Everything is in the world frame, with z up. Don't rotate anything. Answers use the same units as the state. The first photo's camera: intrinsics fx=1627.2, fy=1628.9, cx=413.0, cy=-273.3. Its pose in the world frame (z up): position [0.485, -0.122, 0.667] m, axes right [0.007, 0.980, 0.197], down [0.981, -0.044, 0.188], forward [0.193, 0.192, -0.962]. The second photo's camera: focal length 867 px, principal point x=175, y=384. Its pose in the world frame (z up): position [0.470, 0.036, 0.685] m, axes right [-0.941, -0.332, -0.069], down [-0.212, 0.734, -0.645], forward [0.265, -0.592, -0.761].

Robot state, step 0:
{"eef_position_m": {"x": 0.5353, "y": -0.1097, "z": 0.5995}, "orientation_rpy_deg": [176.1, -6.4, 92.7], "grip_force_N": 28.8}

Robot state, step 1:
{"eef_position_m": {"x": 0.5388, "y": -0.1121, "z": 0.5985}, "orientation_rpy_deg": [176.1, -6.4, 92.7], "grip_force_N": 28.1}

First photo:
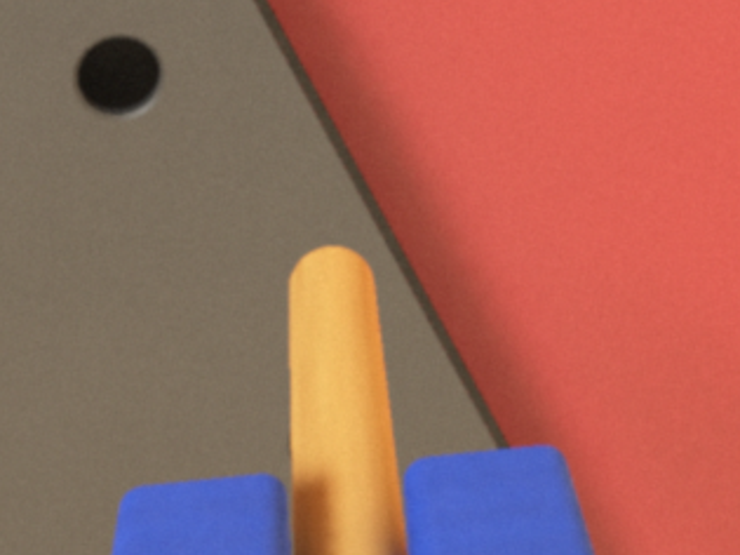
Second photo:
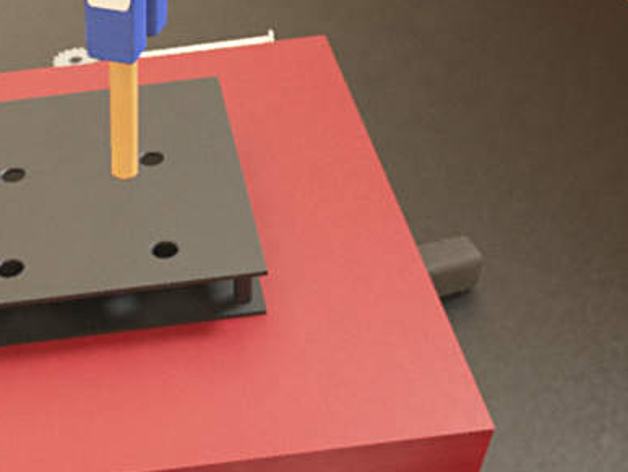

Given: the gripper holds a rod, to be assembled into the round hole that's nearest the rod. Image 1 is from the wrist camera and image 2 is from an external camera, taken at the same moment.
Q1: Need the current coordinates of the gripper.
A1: {"x": 0.5388, "y": -0.1121, "z": 0.5985}

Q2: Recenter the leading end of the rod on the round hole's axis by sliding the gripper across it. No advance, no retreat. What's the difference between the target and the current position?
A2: {"x": -0.0020, "y": -0.0132, "z": 0.0000}

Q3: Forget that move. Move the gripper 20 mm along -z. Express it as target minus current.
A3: {"x": 0.0000, "y": 0.0000, "z": -0.0200}

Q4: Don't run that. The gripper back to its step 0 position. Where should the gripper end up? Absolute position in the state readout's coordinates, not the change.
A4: {"x": 0.5353, "y": -0.1097, "z": 0.5995}
